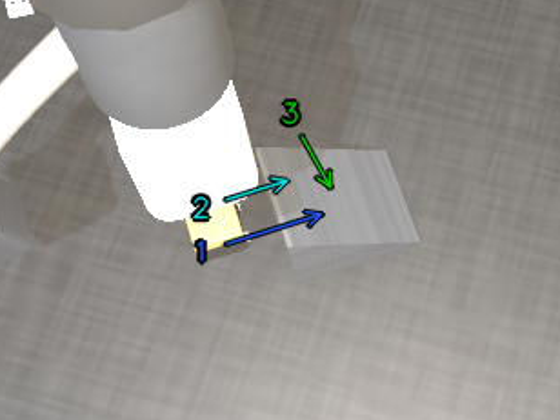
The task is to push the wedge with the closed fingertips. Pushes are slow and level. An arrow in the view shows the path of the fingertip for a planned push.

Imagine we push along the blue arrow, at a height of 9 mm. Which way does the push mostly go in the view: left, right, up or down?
right

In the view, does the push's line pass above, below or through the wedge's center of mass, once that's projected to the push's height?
Through it

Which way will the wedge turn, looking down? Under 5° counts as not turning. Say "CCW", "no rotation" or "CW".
no rotation
